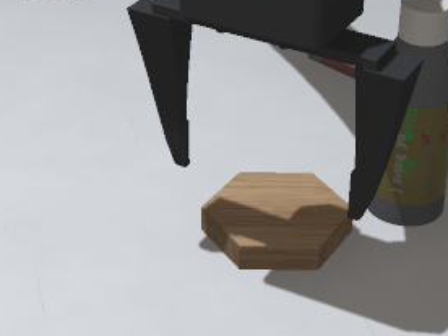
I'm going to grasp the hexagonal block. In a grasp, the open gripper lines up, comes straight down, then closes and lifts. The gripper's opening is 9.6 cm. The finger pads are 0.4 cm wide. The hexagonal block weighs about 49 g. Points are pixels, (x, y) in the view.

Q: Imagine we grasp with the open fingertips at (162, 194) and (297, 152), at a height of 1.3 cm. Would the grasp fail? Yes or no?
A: Yes
